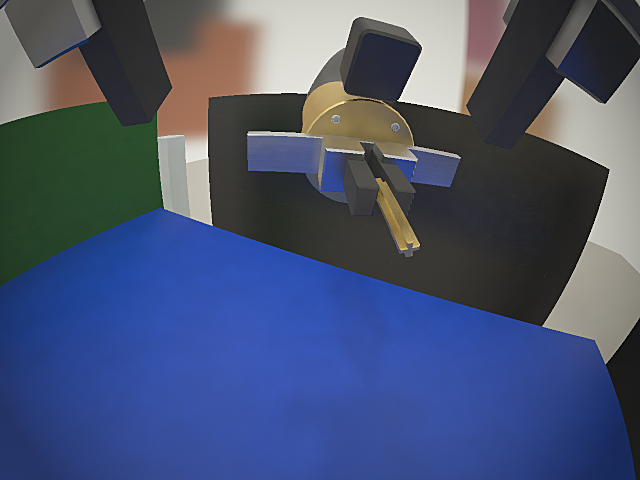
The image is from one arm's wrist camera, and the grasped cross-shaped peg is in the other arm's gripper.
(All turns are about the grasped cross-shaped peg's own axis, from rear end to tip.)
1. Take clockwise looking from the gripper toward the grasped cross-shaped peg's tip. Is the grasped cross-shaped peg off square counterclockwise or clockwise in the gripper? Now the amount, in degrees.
clockwise, 17°
